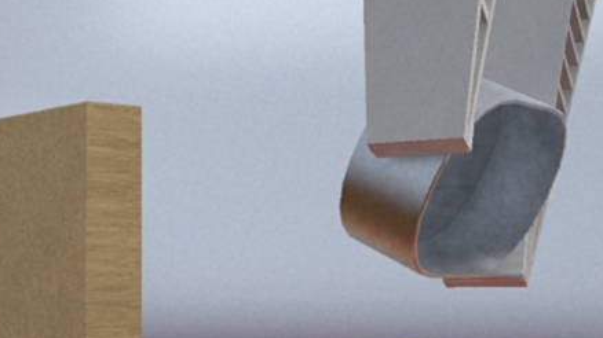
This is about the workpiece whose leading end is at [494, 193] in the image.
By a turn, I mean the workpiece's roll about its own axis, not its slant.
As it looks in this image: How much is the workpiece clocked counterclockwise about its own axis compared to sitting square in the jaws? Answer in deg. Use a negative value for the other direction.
28

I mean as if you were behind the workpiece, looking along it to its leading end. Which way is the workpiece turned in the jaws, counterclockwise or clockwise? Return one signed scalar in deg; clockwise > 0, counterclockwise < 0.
28

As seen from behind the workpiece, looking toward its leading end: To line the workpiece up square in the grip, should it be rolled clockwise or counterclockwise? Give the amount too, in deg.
Counterclockwise, 28°

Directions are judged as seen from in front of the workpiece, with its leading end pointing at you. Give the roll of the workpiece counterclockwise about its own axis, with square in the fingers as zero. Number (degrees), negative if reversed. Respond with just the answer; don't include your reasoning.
28
